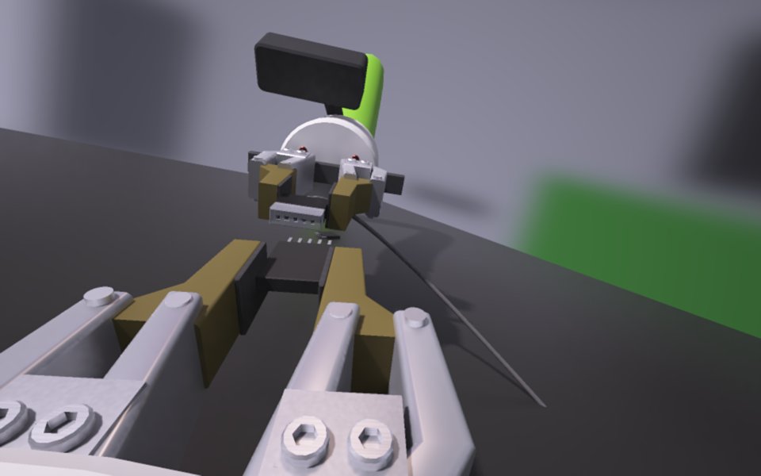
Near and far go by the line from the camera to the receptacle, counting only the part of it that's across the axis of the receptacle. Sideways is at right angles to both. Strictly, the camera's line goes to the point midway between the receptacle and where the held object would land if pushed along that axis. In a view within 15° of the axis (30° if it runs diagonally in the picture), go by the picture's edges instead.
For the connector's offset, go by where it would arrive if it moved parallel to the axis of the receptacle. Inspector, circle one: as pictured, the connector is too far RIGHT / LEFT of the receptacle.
Right

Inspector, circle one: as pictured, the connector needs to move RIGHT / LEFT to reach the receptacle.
Left

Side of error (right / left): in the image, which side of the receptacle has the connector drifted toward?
Right

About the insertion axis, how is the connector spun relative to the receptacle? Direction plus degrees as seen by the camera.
CCW 4°

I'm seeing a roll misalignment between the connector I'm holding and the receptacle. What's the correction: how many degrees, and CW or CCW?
4° CW
